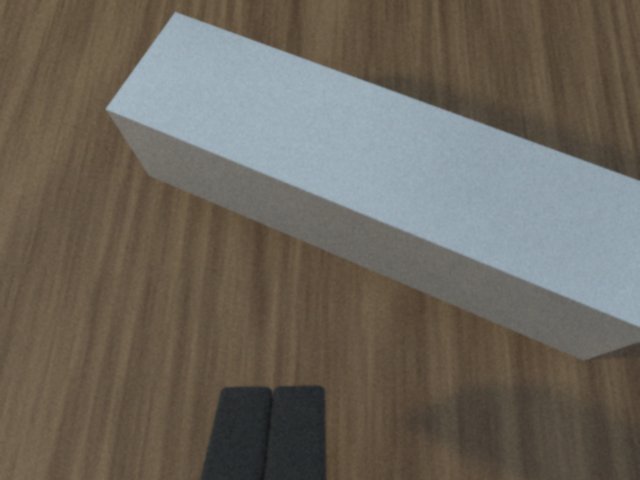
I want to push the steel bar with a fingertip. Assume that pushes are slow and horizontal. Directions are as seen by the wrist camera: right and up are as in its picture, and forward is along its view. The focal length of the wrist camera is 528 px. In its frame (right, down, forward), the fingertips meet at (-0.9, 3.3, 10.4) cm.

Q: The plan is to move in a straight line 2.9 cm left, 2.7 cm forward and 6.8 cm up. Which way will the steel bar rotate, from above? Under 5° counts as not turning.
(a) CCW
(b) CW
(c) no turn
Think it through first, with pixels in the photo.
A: The push goes from (274, 407) to (168, 98).
In the photo, it goes mostly up.
The center of mass is at (378, 185). Projected to the push's height, it's at (381, 171).
The push's line passes left of the center of mass.
Pushing up, left of the center of mass, turns it clockwise.
Answer: b
